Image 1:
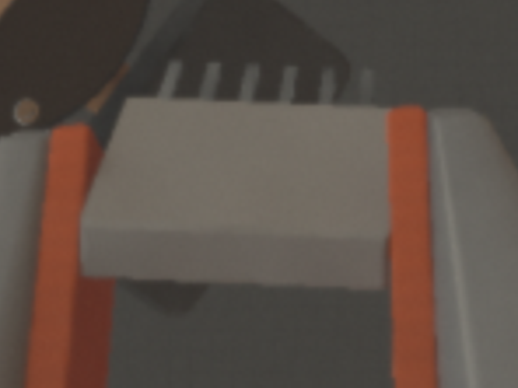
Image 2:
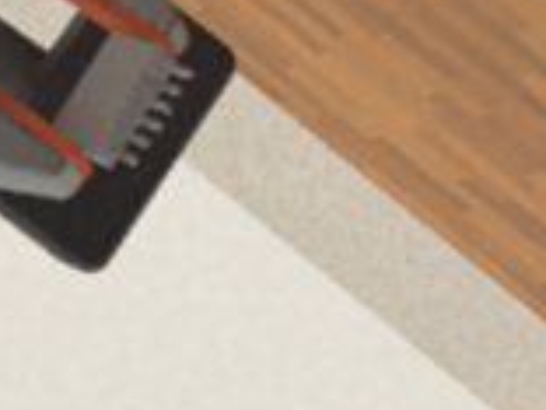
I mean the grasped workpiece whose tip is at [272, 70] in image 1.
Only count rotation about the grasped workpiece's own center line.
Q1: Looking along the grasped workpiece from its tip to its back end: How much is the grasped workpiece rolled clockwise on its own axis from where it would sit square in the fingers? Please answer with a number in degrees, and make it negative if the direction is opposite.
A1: -6
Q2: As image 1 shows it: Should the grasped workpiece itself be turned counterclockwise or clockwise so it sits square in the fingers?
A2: counterclockwise
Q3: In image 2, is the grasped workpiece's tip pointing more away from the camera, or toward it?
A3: toward
